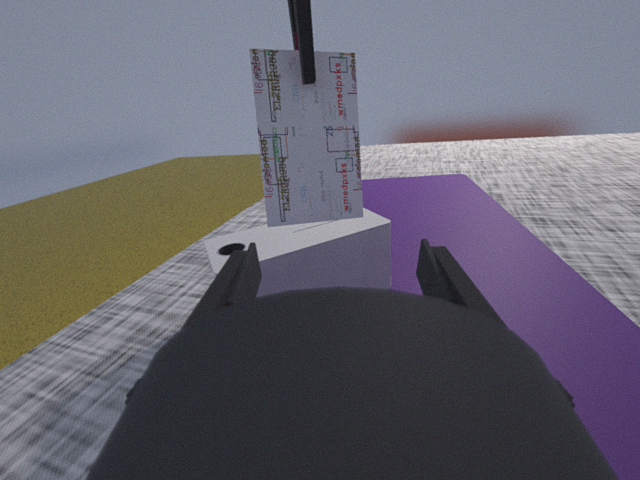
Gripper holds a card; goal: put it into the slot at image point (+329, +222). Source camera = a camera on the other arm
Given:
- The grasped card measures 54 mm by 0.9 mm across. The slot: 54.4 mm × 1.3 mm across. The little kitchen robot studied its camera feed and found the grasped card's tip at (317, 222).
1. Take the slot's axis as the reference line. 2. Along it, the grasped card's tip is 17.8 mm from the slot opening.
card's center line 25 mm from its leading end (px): (313, 175)
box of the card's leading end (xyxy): [270, 217, 361, 227]
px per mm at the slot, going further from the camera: 0.5
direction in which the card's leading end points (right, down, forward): [0.07, 0.98, 0.17]
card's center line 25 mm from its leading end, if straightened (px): (312, 176)
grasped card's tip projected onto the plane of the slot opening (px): (320, 250)

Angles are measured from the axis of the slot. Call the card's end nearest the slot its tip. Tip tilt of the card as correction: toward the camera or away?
As correction, the tip should be tilted 15° away from the camera.

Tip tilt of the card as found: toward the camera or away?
As found, the tip is tilted 15° toward the camera.

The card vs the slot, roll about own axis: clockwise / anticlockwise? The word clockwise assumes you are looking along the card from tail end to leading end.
clockwise

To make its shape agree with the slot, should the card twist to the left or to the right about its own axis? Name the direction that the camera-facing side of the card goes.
right

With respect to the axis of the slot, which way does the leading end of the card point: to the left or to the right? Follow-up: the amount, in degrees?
2° left

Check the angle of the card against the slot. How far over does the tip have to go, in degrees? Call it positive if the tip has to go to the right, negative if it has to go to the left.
+2°

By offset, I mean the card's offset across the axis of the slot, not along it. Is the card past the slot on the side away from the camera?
No

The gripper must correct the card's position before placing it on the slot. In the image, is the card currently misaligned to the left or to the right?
To the left

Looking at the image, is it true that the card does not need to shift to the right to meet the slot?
No
